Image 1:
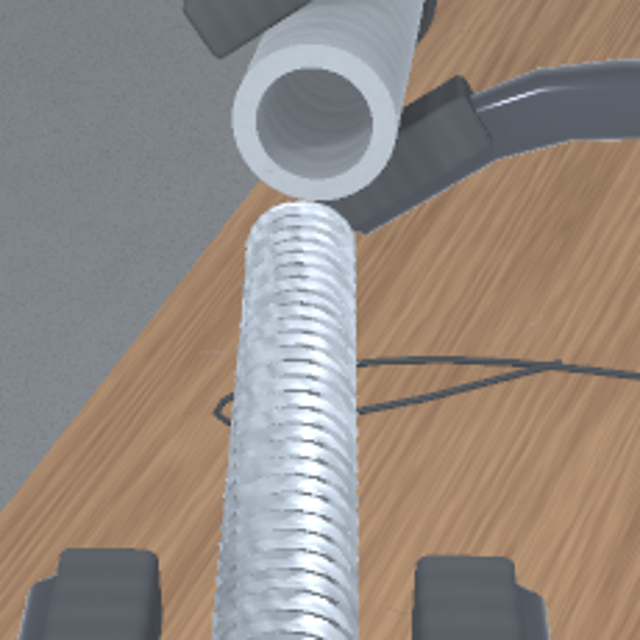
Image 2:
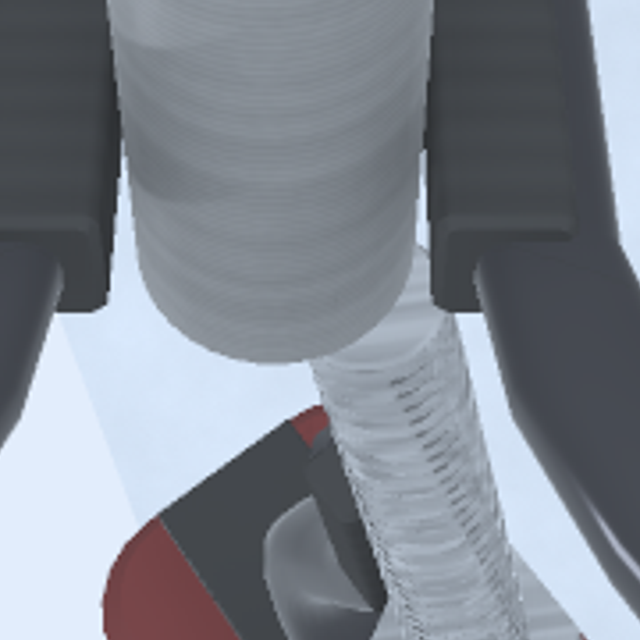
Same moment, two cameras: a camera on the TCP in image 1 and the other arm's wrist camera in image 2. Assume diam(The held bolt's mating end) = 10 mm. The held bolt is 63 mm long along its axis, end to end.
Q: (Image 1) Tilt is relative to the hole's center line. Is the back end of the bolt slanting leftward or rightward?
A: It slants rightward.
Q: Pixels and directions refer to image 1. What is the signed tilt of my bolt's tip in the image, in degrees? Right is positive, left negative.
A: -8°
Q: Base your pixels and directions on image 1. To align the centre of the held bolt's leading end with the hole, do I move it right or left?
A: Left
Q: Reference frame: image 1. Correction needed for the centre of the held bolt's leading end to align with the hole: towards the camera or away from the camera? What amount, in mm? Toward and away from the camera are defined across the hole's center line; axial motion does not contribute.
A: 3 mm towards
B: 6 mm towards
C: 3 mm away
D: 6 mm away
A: B
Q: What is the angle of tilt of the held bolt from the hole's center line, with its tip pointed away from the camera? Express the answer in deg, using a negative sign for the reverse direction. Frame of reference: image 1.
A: -6
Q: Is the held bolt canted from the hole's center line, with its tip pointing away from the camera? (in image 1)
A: No
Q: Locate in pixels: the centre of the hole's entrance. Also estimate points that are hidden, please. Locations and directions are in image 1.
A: [314, 124]
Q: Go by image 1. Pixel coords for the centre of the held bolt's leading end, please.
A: [301, 244]
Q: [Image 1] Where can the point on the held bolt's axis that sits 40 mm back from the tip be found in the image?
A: [287, 568]
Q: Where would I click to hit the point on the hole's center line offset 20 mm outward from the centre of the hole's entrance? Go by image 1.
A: [284, 215]
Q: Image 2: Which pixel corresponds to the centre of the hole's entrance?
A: [275, 237]
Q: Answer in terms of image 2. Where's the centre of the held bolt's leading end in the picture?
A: [370, 296]
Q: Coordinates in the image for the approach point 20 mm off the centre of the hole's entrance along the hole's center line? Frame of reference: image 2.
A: [279, 405]
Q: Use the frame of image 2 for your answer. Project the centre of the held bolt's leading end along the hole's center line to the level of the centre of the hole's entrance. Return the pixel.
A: [375, 188]
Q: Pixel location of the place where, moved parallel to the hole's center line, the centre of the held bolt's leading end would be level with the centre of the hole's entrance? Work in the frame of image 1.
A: [318, 188]
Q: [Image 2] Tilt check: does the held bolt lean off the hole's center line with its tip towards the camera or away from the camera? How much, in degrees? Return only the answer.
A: Away, 1 deg
